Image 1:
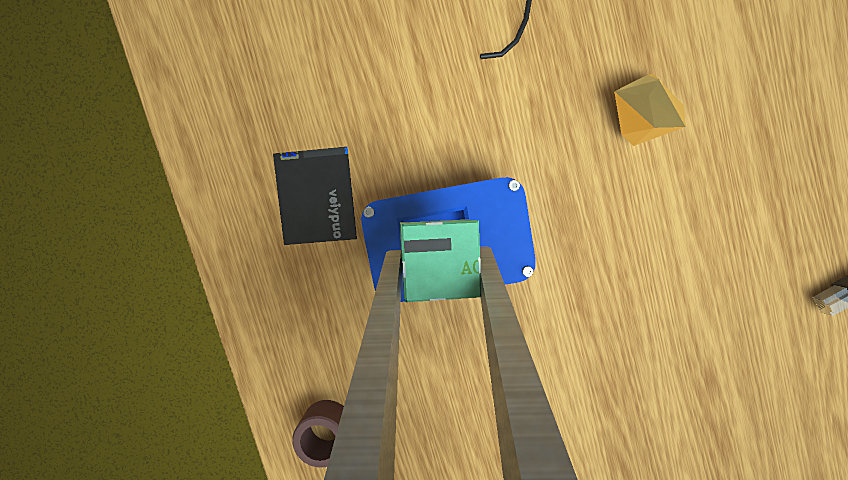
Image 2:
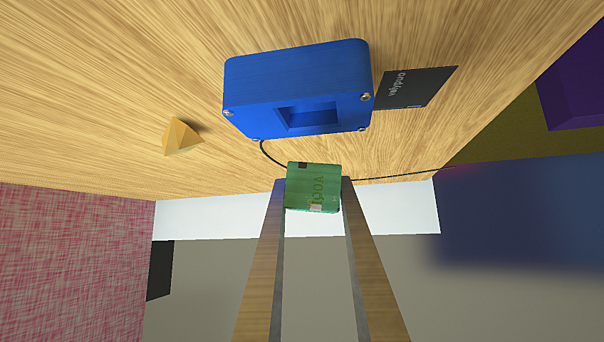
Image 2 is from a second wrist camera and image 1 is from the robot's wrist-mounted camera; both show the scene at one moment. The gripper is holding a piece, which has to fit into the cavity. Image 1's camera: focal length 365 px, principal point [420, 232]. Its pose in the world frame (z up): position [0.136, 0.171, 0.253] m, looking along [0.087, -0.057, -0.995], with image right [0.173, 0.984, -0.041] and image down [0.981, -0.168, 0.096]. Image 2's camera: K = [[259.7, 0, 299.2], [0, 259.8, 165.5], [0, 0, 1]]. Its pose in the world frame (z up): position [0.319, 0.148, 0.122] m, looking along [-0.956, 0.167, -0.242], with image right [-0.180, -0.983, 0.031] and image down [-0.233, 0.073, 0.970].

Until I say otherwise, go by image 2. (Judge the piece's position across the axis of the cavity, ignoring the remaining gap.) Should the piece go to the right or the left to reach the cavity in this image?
The left

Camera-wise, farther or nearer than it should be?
Farther

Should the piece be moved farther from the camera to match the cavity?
No

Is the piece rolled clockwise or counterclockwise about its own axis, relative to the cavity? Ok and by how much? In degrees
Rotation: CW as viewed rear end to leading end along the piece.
clockwise, 8°

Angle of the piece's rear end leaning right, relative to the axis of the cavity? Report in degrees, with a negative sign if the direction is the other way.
-7

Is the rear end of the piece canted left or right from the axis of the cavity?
left

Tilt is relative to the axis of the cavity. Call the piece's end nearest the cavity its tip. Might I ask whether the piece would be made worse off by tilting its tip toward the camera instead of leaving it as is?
Yes
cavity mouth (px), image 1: [437, 246]
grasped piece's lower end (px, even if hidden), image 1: [434, 254]
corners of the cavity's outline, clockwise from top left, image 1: [400, 221], [463, 209], [474, 272], [412, 283]
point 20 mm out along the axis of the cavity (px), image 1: [437, 252]
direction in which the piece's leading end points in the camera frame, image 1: [-0.07, -0.05, 1.00]
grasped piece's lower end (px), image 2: [314, 167]
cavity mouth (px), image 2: [309, 118]
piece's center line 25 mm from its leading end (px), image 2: [311, 208]
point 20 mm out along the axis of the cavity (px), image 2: [311, 147]
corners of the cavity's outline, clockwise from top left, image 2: [276, 109], [335, 102], [338, 125], [289, 130]
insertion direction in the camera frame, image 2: [-0.03, -0.97, 0.24]
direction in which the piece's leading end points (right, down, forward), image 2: [0.08, -0.98, 0.20]
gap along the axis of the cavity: 32.9 mm
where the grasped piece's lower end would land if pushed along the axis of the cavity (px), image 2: [312, 119]
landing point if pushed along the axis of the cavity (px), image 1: [434, 245]

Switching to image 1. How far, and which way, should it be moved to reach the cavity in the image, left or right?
1.6 mm right

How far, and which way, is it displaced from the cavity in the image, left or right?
1.6 mm left

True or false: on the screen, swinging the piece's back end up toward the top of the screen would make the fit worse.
True

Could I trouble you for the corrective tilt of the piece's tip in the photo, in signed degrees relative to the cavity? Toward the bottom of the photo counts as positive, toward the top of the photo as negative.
-3°
